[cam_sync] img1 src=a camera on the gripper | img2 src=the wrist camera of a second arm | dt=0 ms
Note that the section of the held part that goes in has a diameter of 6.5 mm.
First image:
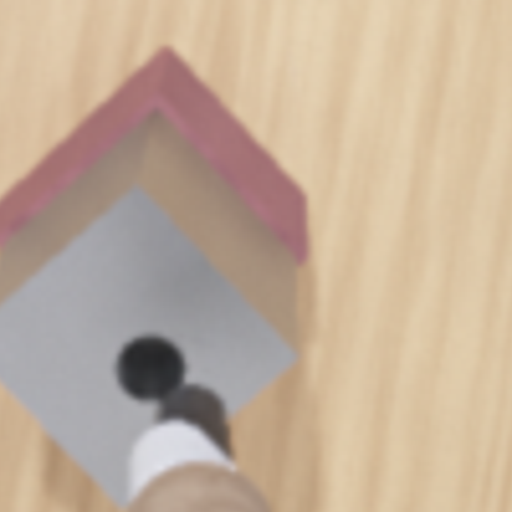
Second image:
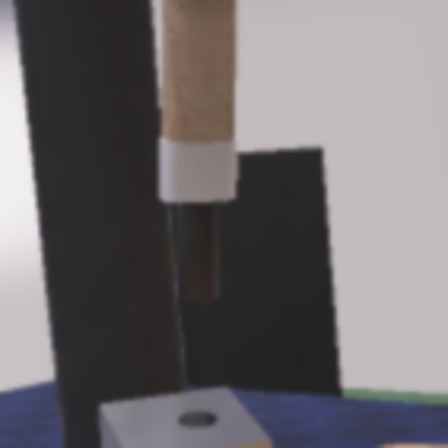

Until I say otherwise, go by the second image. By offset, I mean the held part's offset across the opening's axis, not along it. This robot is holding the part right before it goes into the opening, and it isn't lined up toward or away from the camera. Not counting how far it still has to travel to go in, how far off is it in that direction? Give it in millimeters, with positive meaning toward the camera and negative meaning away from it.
-5.0 mm
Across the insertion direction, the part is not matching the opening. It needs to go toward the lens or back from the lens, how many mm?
Toward the lens, 5.0 mm.
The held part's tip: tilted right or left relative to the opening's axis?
Left
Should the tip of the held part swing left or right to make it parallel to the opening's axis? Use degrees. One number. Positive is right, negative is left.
2
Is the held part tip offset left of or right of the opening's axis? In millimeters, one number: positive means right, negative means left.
0.4
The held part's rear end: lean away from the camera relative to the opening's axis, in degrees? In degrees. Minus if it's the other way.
3
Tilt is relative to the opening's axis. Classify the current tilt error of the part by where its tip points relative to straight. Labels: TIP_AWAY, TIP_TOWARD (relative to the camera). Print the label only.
TIP_TOWARD
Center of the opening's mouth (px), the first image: (150, 369)
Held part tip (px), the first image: (191, 417)
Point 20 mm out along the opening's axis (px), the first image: (139, 436)
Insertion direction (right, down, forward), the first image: [0.00, -0.19, 0.98]
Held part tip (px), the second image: (197, 298)
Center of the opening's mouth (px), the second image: (198, 419)
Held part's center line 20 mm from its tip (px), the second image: (198, 178)
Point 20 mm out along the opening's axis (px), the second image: (194, 308)
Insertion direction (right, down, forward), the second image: [0.03, 0.92, 0.40]
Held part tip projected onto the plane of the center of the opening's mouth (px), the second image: (200, 407)
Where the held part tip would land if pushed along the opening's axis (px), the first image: (198, 351)
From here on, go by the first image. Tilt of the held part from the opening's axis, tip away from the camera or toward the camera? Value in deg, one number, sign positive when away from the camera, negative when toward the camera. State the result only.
0
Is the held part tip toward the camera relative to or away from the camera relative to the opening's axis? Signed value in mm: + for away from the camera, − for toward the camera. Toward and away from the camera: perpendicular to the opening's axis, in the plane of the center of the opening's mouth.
-2.4
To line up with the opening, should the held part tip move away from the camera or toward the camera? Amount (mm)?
2.4 mm away
